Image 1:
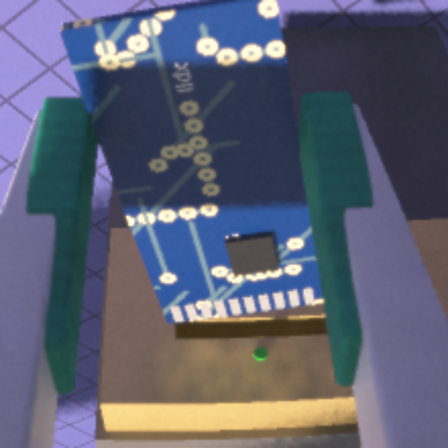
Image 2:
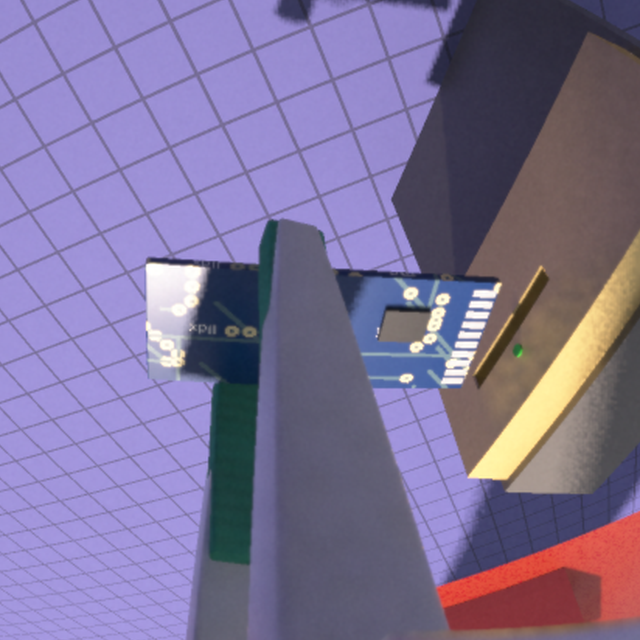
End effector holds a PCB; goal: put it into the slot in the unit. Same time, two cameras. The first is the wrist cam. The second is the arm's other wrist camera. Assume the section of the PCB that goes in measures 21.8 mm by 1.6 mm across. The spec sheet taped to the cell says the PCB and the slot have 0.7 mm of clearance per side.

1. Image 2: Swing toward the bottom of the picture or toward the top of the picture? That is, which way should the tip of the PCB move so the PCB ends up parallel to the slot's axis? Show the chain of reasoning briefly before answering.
Tip at x=479, y=336
50 mm back along its center line: x=150, y=322
If it were straight, that would be at x=155, y=273
The difference has a component of 51.1 px toward the bottom of the picture
At about 7.19 px/mm, that's 51.1 / 7.19 = 7.1 mm
Its tail end leans asin(7.1 / 50) = 8° that way, so its tip points toward the top of the picture
Final answer: Down
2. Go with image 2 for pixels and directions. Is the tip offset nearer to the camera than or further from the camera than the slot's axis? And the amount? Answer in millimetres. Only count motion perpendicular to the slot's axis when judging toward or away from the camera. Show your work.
Image 2: tip at x=479, y=336, slot at x=509, y=330
Image 1: tip at x=245, y=310, slot at x=258, y=327
Let g be the gap along the axis, d the offset away from image 2's camera, and s the offset downward in image 2
s ≈ 1.6 mm
In image 2 it looks 4.4 mm out along the axis: 0.83 g + 0.56 d - 0.01 s = 4.4
In image 1 it looks -1.9 mm across the axis (right is positive): -0.69 d - 0.72 s = -1.9
Solving: g = 4.6 mm, d = 1.1 mm
Final answer: Further, 1.1 mm
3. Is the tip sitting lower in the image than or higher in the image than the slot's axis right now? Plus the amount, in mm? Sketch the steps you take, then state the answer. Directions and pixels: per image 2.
Tip at x=479, y=336, slot at x=509, y=330
Gap along the axis ≈ 4.5 mm
Pushed straight in, it lands at x=503, y=340
Its miss has a component of 10.2 px toward the bottom of the picture
Scale that way ≈ 6.32 px/mm
Offset = 10.2 / 6.32 = 1.6 mm
Final answer: Lower, 1.6 mm
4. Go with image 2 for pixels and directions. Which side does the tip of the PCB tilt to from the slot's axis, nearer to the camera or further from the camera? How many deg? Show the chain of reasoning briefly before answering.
If it were straight, the PCB would be seen about 59° from end-on
It's seen about 66° from end-on
Its tail end leans 66 - 59 = 7° further from the camera, so its tip points nearer to the camera
Final answer: Nearer, 7 degrees
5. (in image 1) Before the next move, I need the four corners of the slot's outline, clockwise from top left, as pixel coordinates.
x=176, y=320, x=337, y=315, x=340, y=332, x=176, y=337
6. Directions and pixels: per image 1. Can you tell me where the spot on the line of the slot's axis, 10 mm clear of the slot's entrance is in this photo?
x=261, y=285
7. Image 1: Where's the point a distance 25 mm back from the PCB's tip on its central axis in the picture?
x=212, y=187
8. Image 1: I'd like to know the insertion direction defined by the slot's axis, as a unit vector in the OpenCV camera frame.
[-0.03, 0.82, 0.58]
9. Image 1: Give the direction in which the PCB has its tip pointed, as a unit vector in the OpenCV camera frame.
[0.15, 0.81, 0.57]
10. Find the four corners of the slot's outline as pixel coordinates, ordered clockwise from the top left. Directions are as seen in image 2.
x=540, y=267, x=548, y=279, x=478, y=388, x=473, y=375
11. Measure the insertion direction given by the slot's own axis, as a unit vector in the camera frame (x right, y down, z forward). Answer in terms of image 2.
[0.95, 0.21, 0.25]
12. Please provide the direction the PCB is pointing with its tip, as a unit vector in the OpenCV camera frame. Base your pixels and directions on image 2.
[0.99, 0.06, 0.14]
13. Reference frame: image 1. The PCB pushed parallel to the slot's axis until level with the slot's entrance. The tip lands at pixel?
x=244, y=328
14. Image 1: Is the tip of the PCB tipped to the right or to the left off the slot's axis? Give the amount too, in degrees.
Right, 11 degrees
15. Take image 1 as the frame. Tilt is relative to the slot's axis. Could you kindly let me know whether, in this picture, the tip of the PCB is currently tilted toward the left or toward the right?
The tip is tilted toward the right.
